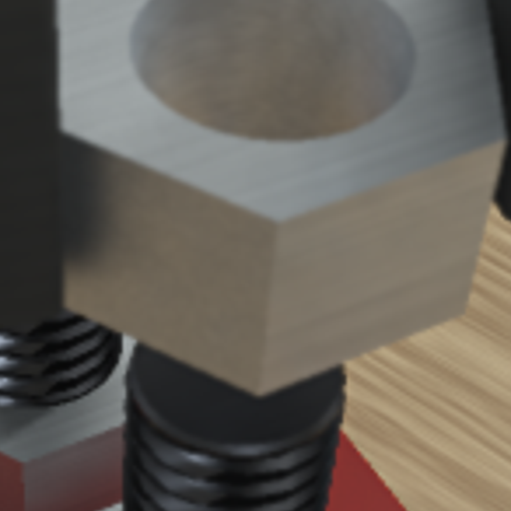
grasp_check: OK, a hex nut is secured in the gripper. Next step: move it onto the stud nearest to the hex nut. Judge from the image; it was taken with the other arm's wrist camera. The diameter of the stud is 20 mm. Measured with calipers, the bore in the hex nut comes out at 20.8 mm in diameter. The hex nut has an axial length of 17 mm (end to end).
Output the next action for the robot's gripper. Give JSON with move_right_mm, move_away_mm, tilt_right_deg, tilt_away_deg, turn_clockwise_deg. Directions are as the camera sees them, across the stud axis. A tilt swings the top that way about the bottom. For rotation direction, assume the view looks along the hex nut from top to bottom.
{"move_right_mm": -0.3, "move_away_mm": 0.3, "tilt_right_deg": 0, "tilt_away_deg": 0, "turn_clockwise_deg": 0}
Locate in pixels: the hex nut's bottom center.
(255, 228)
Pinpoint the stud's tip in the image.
(237, 368)
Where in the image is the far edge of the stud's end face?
(245, 296)
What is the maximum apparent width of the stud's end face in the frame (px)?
206 px
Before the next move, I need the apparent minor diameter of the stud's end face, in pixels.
149 px
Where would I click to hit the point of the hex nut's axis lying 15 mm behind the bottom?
(270, 70)
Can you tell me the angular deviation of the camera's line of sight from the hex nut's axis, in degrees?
48.6°
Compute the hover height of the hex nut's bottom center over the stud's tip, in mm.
16.3 mm
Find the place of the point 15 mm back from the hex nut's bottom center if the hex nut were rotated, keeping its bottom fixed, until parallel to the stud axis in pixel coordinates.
(271, 70)
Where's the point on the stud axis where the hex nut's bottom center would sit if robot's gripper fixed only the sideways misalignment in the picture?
(252, 225)
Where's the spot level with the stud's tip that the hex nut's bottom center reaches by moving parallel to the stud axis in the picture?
(240, 370)
